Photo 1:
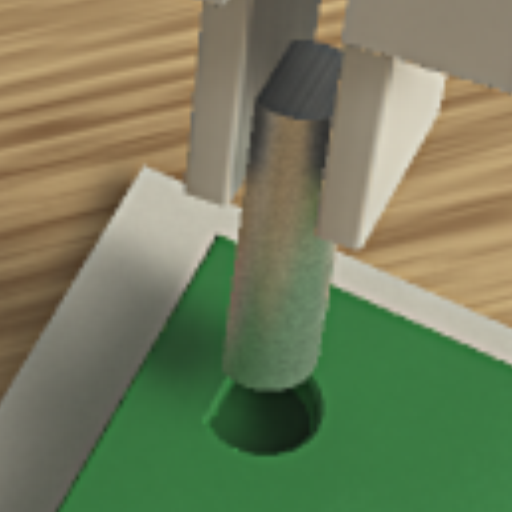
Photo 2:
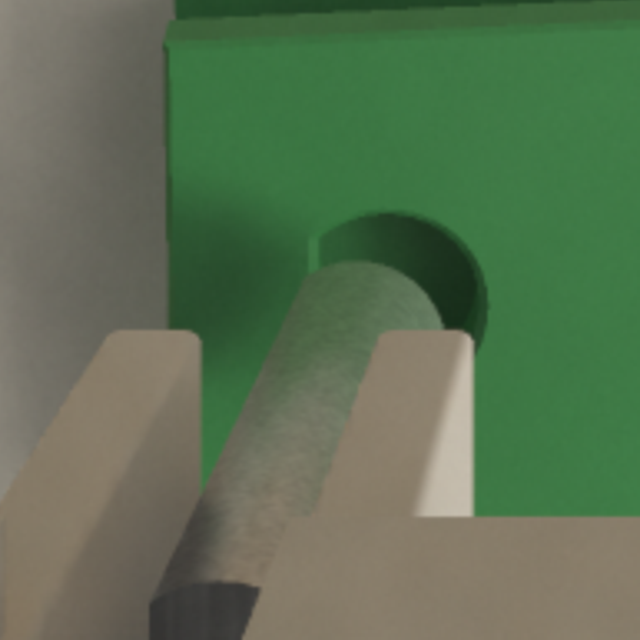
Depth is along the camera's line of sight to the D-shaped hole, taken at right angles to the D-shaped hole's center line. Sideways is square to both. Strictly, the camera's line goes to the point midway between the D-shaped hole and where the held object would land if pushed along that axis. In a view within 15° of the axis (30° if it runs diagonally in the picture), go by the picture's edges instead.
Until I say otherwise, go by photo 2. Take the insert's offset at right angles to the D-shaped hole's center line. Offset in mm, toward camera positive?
1 mm

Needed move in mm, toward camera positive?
-1 mm

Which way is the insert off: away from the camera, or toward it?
toward

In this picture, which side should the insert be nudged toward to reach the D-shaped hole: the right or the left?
It should be nudged toward the right.

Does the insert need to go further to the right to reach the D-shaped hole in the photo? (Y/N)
Y

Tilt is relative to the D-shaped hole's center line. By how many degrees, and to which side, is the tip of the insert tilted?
8.3° to the right

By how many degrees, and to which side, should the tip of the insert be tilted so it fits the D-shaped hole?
8.3° to the left

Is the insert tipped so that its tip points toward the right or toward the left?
Its tip points toward the right.

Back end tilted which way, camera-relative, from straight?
Toward the camera.

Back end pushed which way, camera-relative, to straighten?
Away from the camera.

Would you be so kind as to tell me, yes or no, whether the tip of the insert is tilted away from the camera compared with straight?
Yes
